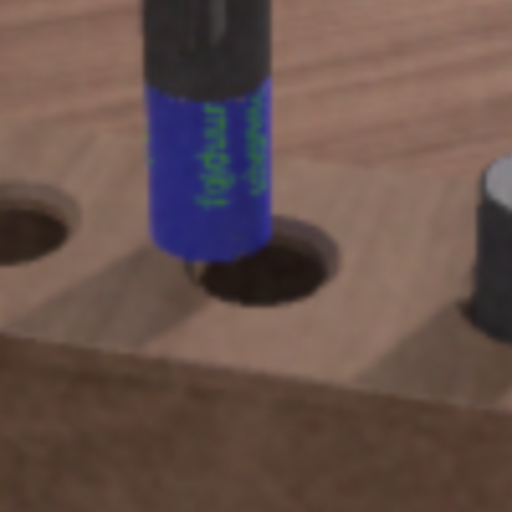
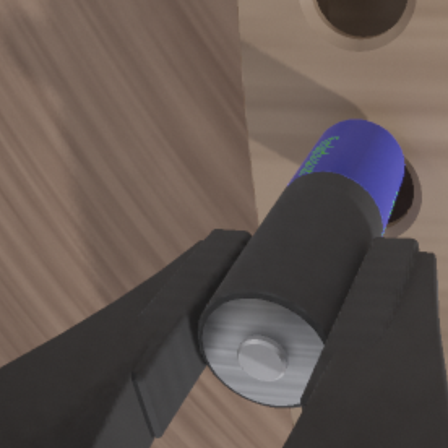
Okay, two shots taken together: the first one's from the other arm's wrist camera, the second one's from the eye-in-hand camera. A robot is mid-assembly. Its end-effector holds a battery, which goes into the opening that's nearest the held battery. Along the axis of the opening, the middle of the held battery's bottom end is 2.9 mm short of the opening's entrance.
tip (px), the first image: (210, 231)
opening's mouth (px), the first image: (262, 259)
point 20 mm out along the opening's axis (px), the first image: (259, 113)
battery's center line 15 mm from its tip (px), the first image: (208, 119)
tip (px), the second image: (359, 162)
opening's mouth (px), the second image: (365, 191)
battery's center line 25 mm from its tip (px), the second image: (321, 236)
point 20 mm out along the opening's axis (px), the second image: (333, 250)
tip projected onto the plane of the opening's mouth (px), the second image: (363, 155)
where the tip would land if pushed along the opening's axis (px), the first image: (211, 251)
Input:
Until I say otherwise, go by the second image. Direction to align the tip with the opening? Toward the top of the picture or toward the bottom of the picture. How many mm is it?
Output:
6 mm down
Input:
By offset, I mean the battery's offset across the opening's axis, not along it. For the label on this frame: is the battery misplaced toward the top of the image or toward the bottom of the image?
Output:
Top
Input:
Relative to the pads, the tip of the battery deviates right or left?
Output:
left
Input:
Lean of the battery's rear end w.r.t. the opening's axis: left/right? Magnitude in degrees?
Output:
3 deg right
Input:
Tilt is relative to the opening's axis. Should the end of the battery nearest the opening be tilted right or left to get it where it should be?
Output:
right
